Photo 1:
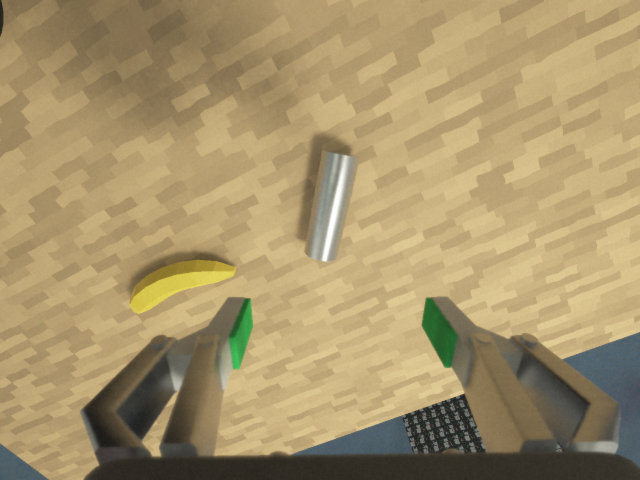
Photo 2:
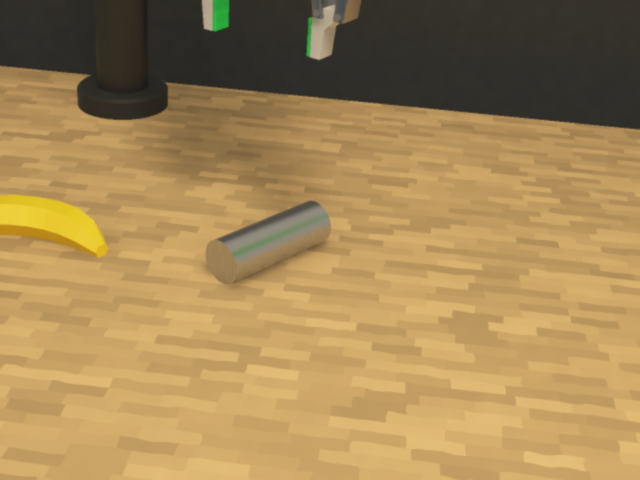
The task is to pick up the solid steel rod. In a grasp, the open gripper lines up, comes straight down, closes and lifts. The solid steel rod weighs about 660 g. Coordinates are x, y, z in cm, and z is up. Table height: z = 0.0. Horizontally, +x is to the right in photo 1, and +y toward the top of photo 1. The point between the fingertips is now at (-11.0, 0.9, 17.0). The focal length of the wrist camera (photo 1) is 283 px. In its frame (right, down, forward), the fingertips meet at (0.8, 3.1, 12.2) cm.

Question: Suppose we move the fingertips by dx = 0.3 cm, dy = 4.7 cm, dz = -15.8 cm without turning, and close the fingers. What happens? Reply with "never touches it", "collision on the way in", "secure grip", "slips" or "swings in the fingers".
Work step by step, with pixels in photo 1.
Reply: Open fingertips: (288, 163) and (370, 163)
Their height above the table: 1.2 cm
Way in: clear.
The fingers overlap it by 2.2 cm from their tips.
Width at the pads: 3.4 cm
Once gripped, the pads press on it about 5° from head-on.
Weight: about 660 g
Center of mass: (330, 206), 4.0 cm horizontally from the middle of where it's gripped
That's more twist than the pads can resist.
Answer: swings in the fingers
